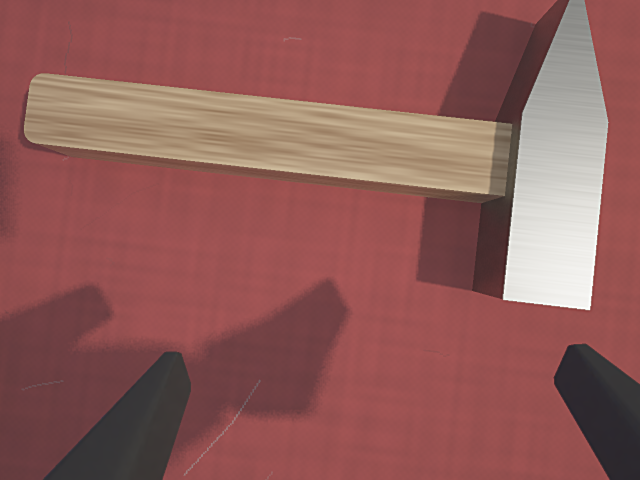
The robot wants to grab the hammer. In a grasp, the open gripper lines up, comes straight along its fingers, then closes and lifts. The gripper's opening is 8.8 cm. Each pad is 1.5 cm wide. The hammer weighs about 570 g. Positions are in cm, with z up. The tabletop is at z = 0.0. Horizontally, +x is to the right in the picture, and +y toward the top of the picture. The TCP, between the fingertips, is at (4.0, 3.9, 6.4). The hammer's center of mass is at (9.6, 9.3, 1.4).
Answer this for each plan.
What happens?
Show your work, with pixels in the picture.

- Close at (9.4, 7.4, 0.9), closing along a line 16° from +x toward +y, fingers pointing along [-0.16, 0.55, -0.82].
Open fingertips: (387, 261) and (616, 197)
Their height above the table: 0.9 cm
Way in: clear.
The fingers overlap it by 2.8 cm from their tips.
Width at the pads: 4.0 cm
Once gripped, the pads press on it head-on.
Weight: about 570 g
Center of mass: (511, 175)
The pads can hold that.
Answer: It's held firmly, and lifts cleanly.
